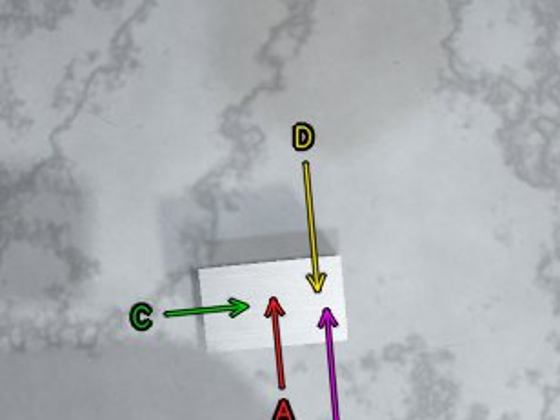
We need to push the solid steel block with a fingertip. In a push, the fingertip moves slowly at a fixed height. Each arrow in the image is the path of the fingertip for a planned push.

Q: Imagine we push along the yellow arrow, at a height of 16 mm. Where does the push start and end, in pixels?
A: From (305, 163) to (317, 290)

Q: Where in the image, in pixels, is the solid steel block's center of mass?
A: (274, 302)

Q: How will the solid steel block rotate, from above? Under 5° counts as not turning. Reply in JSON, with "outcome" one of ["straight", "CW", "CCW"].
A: {"outcome": "CW"}
